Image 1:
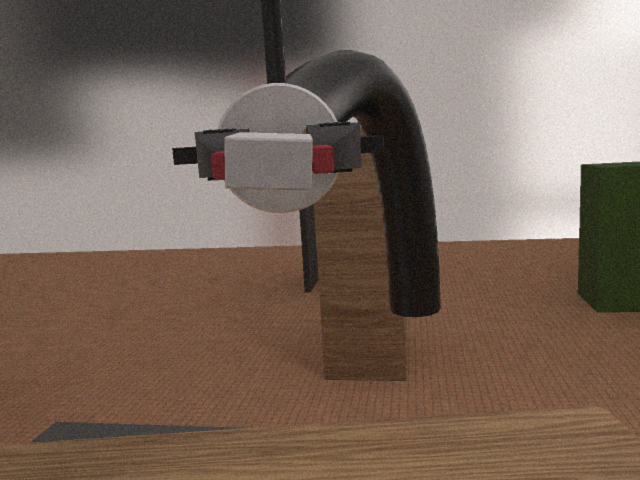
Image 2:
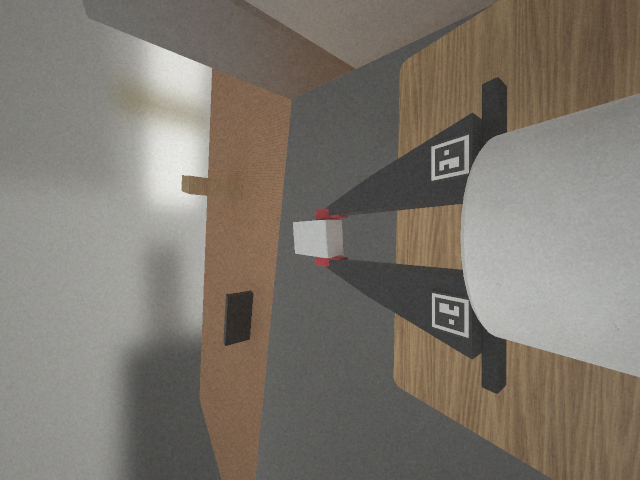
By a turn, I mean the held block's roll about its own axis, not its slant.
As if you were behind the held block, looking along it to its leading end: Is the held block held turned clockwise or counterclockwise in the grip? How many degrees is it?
counterclockwise, 5°
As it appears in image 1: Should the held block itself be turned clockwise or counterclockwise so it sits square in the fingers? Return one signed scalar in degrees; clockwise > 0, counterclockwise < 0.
-5
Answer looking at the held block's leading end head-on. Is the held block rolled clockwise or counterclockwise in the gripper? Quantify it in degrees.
clockwise, 5°
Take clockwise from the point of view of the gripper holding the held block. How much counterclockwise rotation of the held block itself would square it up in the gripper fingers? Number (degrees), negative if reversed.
-5
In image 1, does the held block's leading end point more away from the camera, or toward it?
toward
